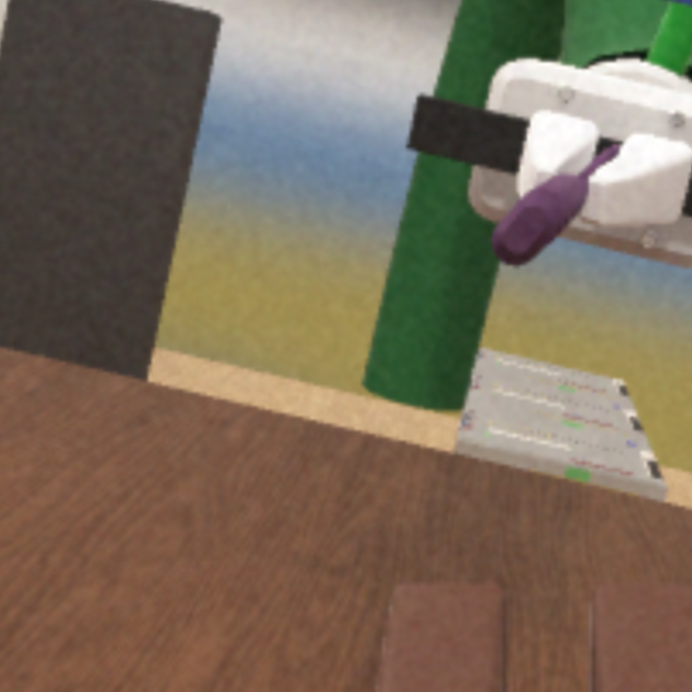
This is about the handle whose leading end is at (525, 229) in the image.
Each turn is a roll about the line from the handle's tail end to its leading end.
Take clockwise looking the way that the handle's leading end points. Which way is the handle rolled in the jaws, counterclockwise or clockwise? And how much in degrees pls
27 degrees counterclockwise
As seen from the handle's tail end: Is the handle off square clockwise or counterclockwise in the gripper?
counterclockwise
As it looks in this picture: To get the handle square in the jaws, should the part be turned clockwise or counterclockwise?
counterclockwise
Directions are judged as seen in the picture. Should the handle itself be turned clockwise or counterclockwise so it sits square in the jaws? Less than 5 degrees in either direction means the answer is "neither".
counterclockwise
